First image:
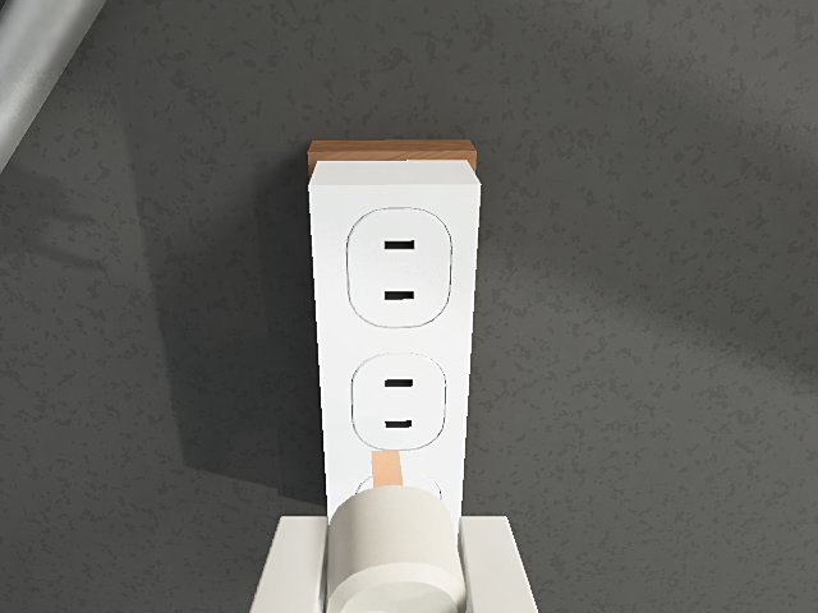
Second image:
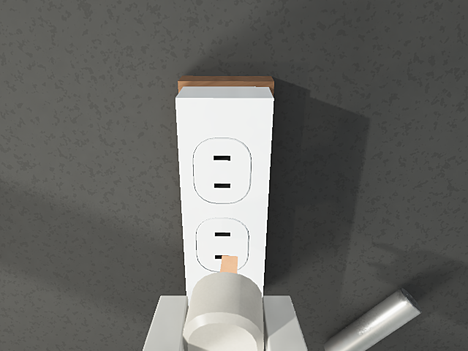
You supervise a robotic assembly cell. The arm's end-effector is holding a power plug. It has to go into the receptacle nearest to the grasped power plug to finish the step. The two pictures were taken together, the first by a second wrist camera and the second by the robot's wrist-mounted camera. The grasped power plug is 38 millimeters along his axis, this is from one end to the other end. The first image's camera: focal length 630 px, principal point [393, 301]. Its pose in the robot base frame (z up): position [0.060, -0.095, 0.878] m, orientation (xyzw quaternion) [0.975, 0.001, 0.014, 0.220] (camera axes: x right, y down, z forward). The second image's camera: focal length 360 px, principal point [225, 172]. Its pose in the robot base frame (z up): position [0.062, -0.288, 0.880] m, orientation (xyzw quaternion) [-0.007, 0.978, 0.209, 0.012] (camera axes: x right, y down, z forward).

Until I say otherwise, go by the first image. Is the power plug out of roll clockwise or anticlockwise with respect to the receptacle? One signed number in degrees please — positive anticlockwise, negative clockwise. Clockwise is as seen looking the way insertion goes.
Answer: 0
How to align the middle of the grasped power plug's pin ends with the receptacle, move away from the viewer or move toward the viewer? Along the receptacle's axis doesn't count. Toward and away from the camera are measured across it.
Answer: Toward
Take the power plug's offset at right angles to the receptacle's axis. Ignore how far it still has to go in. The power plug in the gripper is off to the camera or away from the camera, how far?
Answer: Away from the camera, 4 mm.
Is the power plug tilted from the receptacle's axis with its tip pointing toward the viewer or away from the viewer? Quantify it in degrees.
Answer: 1° toward
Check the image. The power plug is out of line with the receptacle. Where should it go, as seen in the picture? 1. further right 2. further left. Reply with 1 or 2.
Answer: 1
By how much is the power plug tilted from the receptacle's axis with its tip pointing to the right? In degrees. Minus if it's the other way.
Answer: -3
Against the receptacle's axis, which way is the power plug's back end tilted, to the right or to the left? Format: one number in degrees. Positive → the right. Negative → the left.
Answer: 3
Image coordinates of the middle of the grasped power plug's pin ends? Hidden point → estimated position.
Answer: [385, 473]
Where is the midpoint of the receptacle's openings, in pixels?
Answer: [398, 404]
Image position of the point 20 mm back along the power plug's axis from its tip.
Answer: [391, 542]
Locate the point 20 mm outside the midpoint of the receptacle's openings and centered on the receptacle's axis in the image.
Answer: [401, 454]
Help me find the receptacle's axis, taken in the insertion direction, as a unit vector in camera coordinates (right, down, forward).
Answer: [-0.03, -0.43, 0.90]
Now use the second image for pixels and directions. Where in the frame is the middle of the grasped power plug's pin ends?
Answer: [230, 269]
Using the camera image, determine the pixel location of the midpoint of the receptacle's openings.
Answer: [222, 246]
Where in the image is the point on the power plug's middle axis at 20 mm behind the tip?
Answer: [226, 306]
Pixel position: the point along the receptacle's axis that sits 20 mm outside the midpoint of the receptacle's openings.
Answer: [220, 274]
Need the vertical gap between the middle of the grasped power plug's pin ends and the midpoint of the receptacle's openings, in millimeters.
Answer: 22
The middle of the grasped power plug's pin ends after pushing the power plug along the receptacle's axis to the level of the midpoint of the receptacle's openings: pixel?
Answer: [230, 238]
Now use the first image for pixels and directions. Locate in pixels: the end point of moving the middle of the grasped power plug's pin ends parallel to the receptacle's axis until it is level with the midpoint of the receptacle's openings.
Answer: [383, 417]
